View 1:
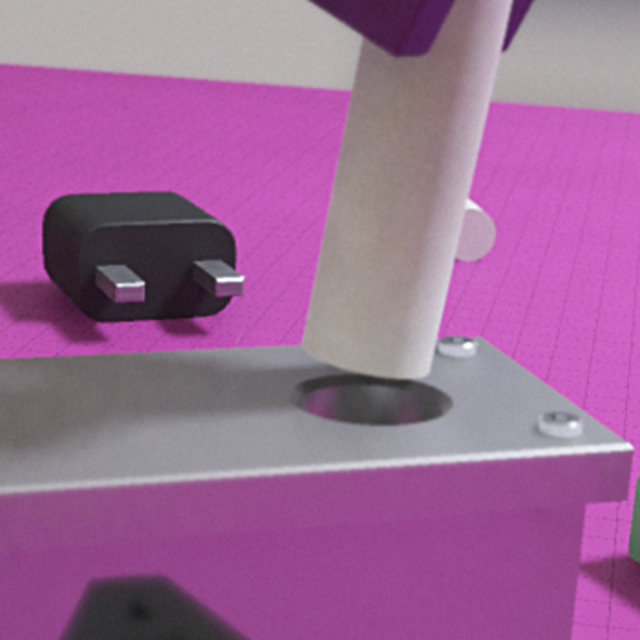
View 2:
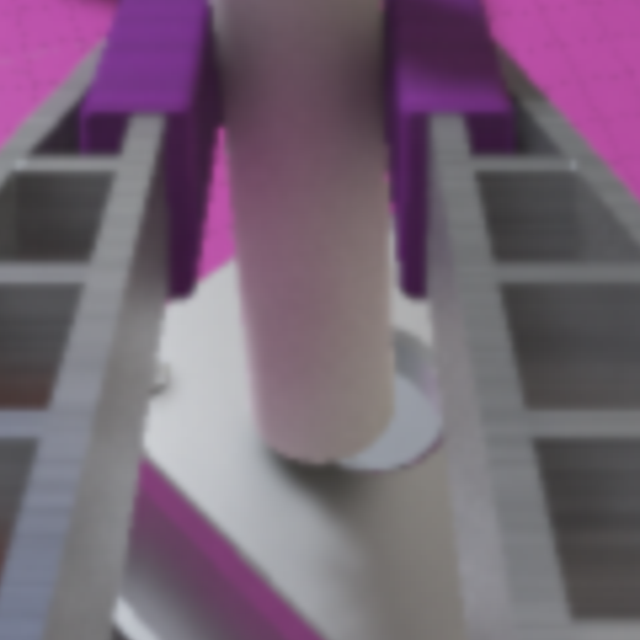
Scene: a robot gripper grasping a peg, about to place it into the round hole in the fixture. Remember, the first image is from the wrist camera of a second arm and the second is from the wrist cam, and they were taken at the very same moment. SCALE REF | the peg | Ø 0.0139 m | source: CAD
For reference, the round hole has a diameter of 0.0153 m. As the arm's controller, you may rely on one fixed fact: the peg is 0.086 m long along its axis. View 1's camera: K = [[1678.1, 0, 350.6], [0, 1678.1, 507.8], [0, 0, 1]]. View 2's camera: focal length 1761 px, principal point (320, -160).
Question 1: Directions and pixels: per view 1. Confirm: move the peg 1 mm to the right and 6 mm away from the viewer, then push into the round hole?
Not yet. That move goes the wrong way. Tilt the peg's top 8 degrees to the left and 3 degrees toward the viewer, pivoting on its tip. Move the peg 1 mm to the right and 6 mm toward the viewer. Then guide it straight in.
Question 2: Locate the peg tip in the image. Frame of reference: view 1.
(365, 358)
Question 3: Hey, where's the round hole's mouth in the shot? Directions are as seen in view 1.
(370, 398)
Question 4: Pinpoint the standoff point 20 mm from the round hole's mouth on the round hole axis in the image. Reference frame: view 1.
(382, 207)
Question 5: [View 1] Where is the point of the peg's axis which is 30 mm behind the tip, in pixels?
(425, 74)
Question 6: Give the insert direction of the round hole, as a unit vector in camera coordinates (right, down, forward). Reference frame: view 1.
[-0.05, 0.93, 0.37]
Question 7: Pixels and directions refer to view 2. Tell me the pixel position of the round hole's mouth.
(368, 394)
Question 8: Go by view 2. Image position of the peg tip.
(322, 402)
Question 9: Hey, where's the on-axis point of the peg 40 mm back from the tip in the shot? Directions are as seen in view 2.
(301, 73)
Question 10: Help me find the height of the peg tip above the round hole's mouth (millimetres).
3 mm
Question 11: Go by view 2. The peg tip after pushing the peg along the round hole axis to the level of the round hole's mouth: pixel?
(320, 419)
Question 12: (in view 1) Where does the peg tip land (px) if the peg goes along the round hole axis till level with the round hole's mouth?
(363, 382)
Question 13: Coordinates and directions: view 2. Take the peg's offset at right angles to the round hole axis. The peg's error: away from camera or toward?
Toward the camera.
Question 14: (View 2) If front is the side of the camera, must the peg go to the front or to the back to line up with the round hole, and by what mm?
To the back, 4 mm.
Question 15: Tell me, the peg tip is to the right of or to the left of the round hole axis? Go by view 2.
left
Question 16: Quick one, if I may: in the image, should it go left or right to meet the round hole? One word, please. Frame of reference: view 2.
right
